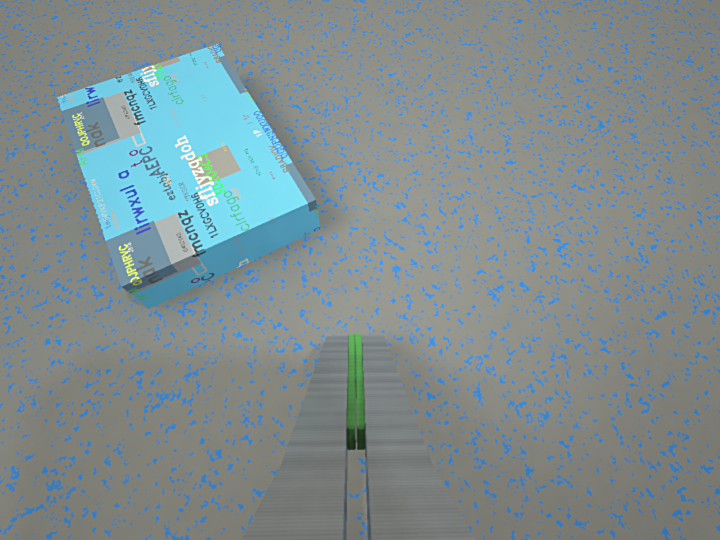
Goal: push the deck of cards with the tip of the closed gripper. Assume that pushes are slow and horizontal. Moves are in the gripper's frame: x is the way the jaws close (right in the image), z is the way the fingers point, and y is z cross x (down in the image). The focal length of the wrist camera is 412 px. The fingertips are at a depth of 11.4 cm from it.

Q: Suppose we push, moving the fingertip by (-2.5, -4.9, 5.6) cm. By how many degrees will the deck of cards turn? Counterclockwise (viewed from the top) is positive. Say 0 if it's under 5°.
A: 26

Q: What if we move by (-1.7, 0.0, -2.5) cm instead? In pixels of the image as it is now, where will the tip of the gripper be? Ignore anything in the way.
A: (277, 406)

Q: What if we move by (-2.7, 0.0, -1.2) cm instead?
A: (245, 370)
